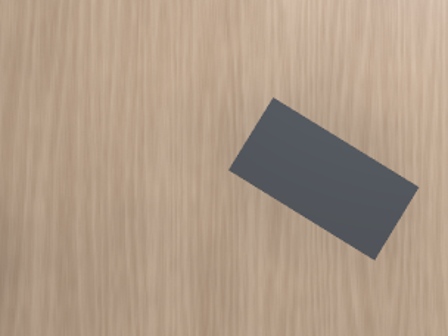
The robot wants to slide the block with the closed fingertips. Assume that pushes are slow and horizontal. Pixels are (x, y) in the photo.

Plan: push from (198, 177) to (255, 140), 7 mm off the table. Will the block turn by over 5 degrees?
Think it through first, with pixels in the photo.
In the photo, it goes mostly right.
The center of mass is at (320, 176).
The push's line passes above the center of mass.
Pushing right, above the center of mass, turns it clockwise.
Answer: Yes.
